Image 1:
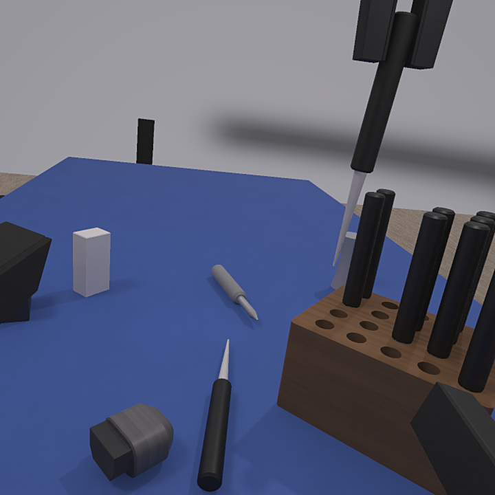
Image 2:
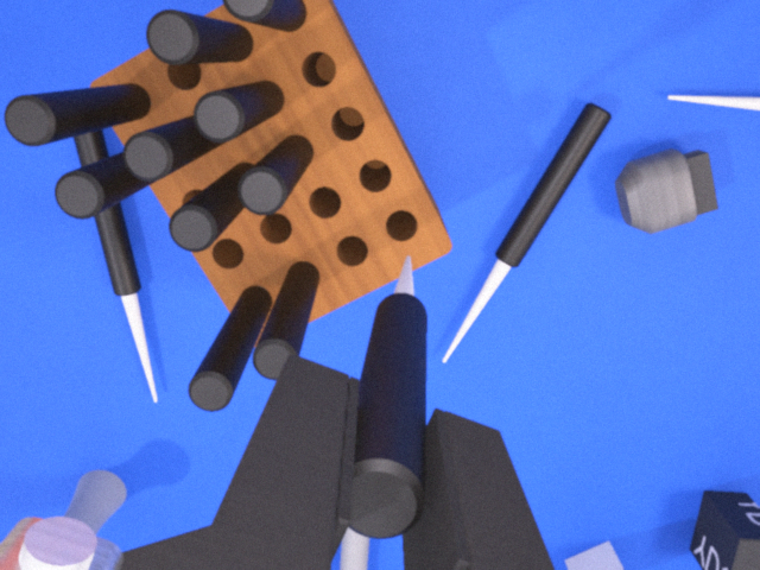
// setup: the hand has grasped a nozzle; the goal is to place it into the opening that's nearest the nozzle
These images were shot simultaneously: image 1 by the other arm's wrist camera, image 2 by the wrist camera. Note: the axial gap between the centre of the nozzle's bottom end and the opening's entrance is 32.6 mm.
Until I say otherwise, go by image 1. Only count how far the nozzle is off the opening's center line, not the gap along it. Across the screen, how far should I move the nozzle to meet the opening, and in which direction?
1.4 mm to the right
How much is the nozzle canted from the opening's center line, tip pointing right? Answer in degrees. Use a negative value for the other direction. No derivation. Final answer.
-4
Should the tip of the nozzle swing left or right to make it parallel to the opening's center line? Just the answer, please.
Right
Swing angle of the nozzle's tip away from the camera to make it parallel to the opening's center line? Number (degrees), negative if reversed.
1
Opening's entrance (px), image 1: x=324, y=324
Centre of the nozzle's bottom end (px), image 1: x=333, y=265
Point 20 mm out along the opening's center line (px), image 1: x=331, y=289
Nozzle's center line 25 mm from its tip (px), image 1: x=347, y=218
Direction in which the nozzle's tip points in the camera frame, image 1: [-0.20, 0.93, 0.32]
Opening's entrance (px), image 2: x=401, y=225
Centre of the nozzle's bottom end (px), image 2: x=408, y=258
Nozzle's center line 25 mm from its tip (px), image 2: x=405, y=284
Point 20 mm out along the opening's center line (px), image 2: x=403, y=242
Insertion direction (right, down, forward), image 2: [0.00, -0.31, 0.95]
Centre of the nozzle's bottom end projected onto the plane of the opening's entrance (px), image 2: x=404, y=229
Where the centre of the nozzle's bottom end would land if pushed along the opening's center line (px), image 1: x=322, y=323
